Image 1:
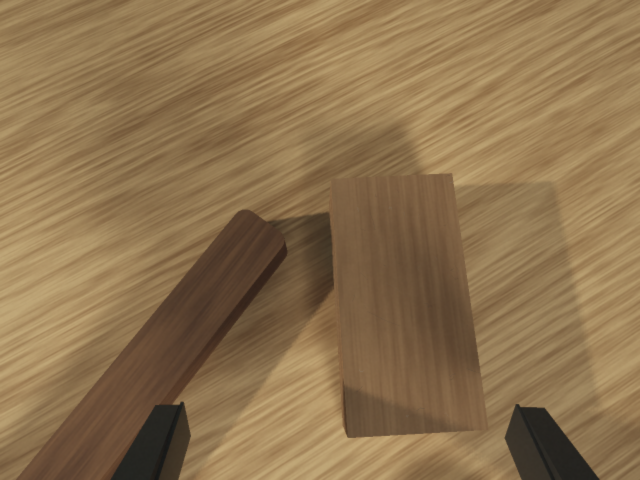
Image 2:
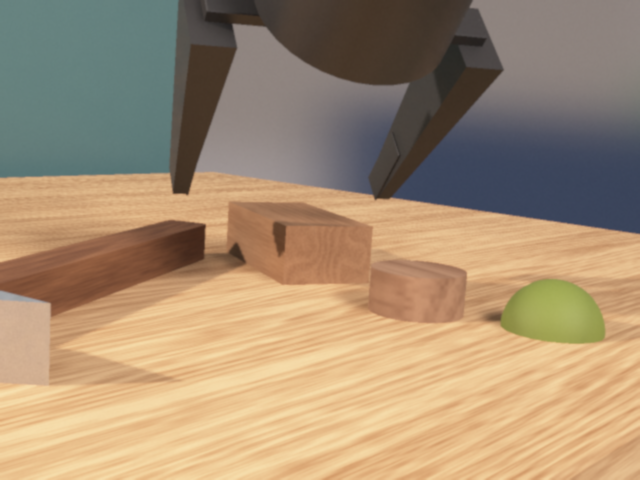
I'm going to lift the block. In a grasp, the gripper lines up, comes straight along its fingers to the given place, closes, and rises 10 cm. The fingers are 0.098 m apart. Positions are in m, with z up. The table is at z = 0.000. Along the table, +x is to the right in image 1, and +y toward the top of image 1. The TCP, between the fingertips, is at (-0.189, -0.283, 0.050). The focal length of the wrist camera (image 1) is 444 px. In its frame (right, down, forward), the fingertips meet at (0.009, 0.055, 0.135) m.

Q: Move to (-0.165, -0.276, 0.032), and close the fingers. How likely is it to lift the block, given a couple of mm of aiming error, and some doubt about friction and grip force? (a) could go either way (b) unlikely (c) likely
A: c

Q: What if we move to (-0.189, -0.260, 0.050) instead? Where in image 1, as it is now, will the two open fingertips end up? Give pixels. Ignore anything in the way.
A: (193, 341) and (501, 343)

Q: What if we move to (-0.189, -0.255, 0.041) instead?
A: (201, 324) and (489, 327)

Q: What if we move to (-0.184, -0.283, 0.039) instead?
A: (214, 414) and (512, 416)

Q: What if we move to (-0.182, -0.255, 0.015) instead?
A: (234, 330) and (481, 332)
